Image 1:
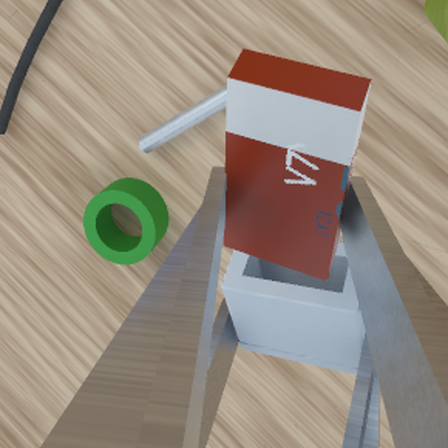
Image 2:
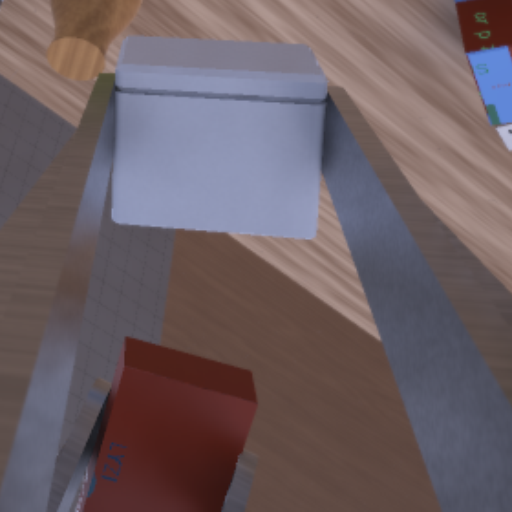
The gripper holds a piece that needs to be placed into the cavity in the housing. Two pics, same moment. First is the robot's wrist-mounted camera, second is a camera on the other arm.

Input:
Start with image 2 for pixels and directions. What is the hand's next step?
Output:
Tilt the piece's back end 13° right, pivoting on its tip. Turn it 3° counterclockwise, as seen from its back end. Move the piece 1.9 mm right and 10.9 mm away from the camera. Then push it straight in.
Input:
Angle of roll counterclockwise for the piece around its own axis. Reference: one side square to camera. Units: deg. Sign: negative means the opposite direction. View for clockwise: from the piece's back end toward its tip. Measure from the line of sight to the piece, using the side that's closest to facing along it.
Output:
-13
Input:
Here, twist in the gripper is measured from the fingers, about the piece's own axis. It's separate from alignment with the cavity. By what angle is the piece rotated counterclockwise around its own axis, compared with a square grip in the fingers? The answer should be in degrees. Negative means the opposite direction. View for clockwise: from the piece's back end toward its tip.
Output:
-16
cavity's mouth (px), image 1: [295, 266]
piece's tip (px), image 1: [279, 248]
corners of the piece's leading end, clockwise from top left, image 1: [236, 217], [336, 250], [326, 281], [223, 246]
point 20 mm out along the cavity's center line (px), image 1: [281, 202]
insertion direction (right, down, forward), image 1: [0.25, 0.78, 0.58]
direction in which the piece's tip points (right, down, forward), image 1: [0.05, 0.74, 0.67]
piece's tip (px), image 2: [189, 368]
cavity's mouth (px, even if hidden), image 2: [210, 205]
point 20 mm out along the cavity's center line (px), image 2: [204, 324]
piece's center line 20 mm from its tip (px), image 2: [154, 483]
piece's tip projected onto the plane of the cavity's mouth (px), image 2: [195, 239]
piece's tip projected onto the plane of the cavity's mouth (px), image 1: [294, 312]
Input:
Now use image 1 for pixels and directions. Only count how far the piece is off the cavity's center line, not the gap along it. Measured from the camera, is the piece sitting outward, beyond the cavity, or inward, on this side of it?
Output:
Inward
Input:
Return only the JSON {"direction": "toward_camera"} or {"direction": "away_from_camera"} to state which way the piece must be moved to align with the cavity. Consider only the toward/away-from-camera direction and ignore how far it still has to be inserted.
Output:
{"direction": "away_from_camera"}
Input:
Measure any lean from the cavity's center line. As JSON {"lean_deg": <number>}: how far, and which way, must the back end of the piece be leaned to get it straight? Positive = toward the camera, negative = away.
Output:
{"lean_deg": -6}
